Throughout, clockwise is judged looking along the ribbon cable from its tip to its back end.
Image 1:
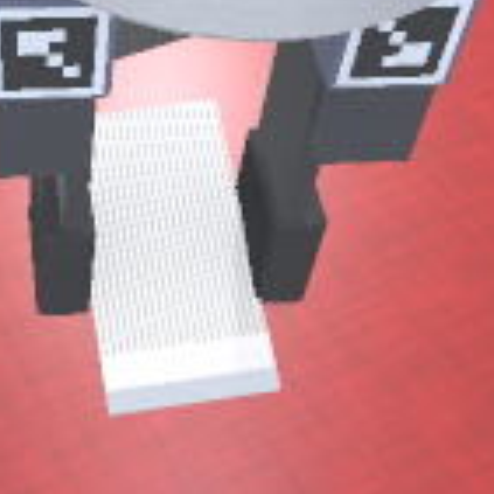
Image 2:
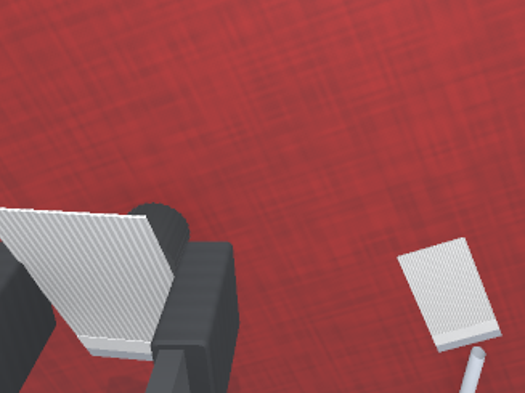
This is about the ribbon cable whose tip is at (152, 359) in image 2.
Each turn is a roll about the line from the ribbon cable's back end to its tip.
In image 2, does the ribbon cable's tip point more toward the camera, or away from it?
away
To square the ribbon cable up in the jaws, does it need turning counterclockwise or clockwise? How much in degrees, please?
clockwise, 6°
